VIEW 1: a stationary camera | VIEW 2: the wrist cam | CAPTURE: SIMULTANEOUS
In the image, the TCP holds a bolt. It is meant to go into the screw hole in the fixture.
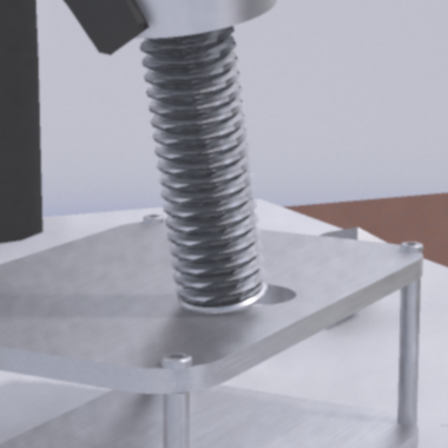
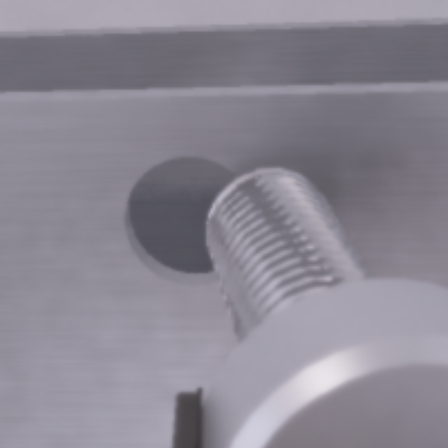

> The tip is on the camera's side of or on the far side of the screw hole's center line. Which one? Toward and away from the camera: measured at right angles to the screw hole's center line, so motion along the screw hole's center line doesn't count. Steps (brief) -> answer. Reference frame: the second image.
The second image: tip at [266, 226], screw hole at [190, 223]
The first image: tip at [222, 296], screw hole at [247, 294]
Let g be the gap along the axis, d the offset away from the second image's camera, and s the offset to the right in the second image
s ≈ 11.8 mm
In the second image it looks -2.9 mm out along the axis: 0.36 g + 0.93 d - 0.08 s = -2.9
In the first image it looks -0.5 mm out along the axis: 0.97 g + 0.16 d - 0.18 s = -0.5
Solving: g = 2.2 mm, d = -2.9 mm
Answer: camera's side

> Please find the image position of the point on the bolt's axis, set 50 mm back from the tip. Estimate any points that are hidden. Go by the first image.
[191, 74]

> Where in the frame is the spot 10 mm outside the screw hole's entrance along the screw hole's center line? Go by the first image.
[248, 250]

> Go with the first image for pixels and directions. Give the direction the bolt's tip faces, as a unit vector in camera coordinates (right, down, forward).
[0.13, 0.92, 0.36]

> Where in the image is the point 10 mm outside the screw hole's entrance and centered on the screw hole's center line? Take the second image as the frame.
[183, 246]

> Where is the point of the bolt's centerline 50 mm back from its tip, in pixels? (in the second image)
[336, 377]

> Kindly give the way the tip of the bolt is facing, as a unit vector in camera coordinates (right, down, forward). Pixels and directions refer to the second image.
[-0.11, -0.56, 0.82]

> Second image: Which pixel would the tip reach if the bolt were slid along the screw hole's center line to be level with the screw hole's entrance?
[266, 221]

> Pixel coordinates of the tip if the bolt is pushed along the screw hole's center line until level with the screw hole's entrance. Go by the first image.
[222, 305]
